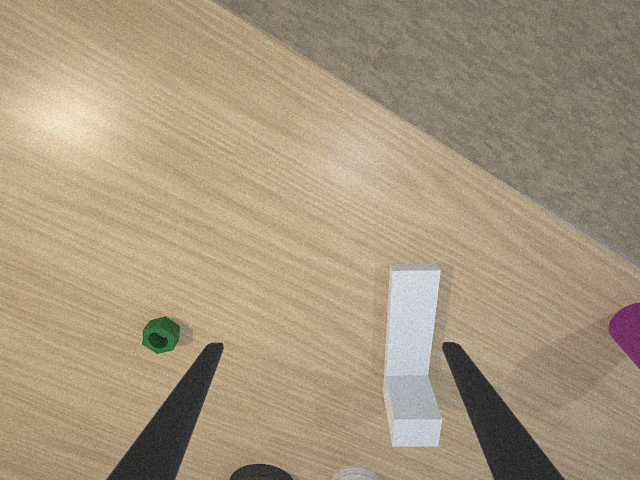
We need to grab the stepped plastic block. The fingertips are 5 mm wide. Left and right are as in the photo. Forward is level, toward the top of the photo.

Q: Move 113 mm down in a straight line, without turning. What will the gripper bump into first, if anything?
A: Nothing
